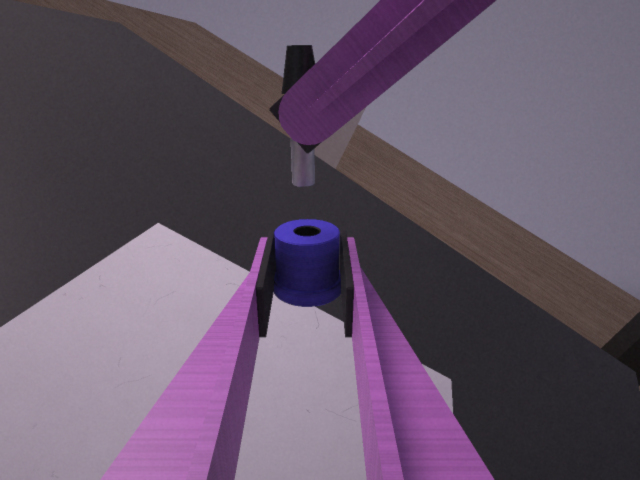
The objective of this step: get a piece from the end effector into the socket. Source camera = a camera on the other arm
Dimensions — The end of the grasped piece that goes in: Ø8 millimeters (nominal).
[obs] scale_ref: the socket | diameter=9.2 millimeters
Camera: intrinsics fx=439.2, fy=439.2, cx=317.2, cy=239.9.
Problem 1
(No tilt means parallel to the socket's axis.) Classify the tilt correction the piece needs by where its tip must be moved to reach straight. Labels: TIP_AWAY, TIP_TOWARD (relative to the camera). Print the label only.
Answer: TIP_AWAY

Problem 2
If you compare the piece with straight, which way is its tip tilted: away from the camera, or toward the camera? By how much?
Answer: Toward the camera, 2 degrees

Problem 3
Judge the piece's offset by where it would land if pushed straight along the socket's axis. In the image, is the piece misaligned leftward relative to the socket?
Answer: Yes

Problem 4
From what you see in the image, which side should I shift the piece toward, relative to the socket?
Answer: The right

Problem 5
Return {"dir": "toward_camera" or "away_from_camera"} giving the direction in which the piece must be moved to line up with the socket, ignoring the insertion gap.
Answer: {"dir": "toward_camera"}

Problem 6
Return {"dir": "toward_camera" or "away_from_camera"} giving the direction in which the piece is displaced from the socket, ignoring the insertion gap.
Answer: {"dir": "away_from_camera"}
